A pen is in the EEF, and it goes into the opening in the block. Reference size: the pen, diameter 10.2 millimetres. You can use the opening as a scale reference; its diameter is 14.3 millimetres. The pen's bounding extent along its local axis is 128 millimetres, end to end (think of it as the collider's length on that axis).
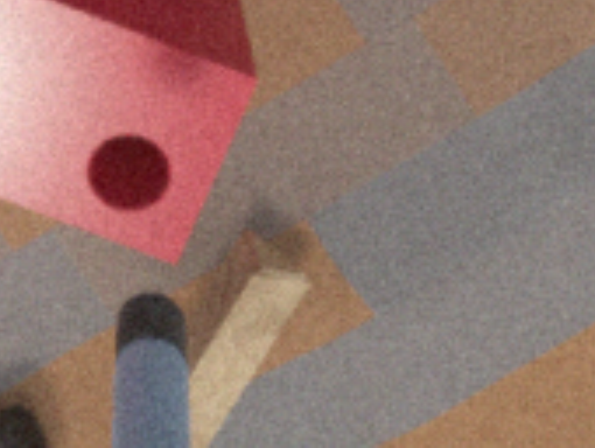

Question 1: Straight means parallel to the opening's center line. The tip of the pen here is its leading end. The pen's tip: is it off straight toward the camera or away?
Away, by 4°.
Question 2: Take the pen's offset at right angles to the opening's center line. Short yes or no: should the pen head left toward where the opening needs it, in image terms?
Yes
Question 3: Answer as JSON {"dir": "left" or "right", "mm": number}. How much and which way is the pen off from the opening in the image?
{"dir": "right", "mm": 2.4}
